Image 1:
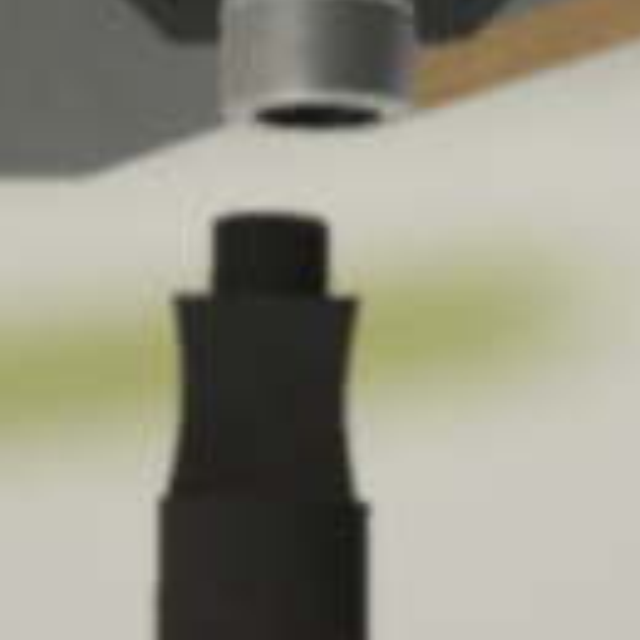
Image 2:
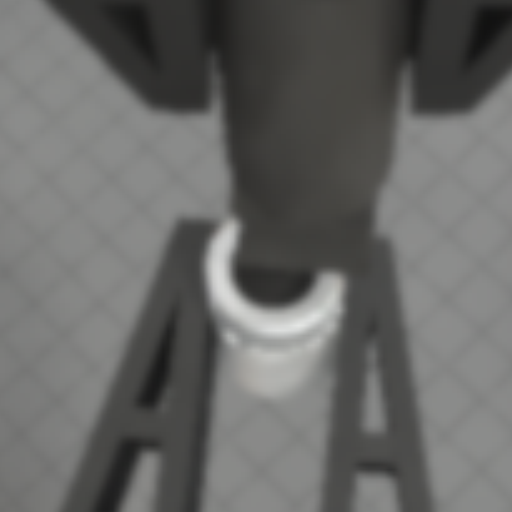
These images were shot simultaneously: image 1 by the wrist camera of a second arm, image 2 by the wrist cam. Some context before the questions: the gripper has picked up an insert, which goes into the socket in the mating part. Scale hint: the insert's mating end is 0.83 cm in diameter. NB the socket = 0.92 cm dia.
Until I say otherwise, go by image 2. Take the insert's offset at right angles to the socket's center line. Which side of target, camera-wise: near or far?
Far.
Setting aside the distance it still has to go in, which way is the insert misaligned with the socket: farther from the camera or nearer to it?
Farther
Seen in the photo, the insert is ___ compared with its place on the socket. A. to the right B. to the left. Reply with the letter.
A
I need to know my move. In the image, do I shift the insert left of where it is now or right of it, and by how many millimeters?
Left of it, 3.7 mm
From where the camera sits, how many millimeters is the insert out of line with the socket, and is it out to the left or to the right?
3.7 mm, to the right
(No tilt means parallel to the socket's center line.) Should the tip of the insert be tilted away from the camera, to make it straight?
No
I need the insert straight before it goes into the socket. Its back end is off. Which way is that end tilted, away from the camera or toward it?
Toward the camera.
